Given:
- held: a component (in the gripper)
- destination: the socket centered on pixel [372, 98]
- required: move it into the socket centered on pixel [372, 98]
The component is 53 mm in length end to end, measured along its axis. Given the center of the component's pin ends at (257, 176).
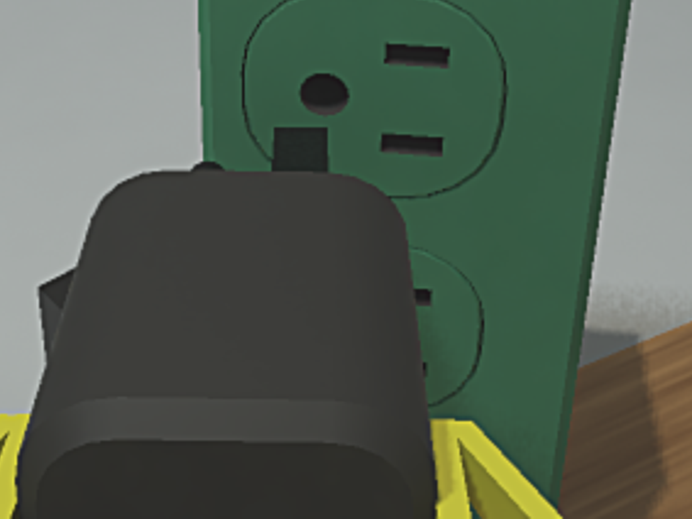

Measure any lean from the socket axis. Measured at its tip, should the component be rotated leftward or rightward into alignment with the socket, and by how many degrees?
Rightward, 6°
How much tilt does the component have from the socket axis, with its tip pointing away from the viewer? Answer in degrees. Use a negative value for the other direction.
4
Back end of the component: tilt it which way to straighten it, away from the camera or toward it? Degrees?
Away from the camera, 4°
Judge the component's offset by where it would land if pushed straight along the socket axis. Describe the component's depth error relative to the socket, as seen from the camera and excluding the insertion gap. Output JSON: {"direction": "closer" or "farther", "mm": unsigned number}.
{"direction": "farther", "mm": 9}
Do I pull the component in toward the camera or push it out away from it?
Pull it in toward the camera, 9 mm.
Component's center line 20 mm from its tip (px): (248, 282)
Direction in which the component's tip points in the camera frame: [0.00, -0.37, 0.93]
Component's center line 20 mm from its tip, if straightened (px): (226, 290)
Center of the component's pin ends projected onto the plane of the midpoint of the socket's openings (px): (267, 141)
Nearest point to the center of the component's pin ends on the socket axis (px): (367, 132)
